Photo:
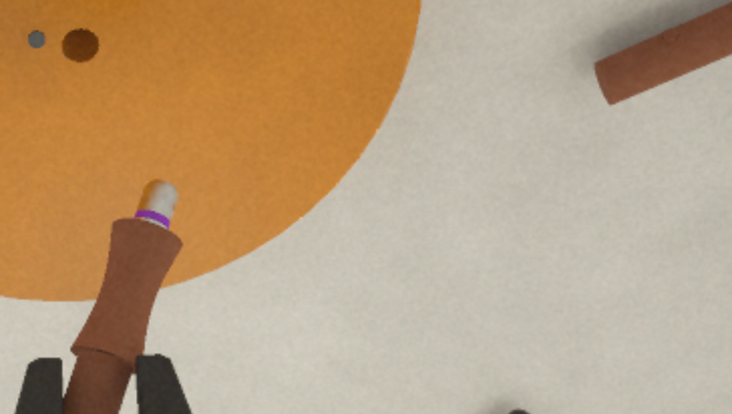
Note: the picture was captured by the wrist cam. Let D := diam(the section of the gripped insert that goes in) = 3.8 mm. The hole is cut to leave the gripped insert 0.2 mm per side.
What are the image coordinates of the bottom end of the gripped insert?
(163, 186)
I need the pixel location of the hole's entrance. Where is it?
(80, 46)
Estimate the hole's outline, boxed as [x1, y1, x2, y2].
[61, 29, 99, 62]
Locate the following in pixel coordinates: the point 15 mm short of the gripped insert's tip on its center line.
(120, 315)
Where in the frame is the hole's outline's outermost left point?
(61, 48)
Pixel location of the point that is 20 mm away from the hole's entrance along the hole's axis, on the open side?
(86, 160)
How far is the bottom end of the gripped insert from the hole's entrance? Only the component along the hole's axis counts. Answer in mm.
18.6 mm
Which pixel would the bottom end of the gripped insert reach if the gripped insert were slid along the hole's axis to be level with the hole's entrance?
(150, 81)
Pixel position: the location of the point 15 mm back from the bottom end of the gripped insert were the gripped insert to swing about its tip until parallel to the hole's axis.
(175, 290)
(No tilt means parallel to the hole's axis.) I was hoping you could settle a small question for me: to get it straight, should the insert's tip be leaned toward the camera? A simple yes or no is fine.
No
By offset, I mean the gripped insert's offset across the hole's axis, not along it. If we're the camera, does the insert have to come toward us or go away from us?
toward us
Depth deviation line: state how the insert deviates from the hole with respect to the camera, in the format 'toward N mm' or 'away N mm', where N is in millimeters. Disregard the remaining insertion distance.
away 5.7 mm
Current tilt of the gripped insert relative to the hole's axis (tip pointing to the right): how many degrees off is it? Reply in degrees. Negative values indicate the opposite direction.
+22
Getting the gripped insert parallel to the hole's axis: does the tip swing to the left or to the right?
left
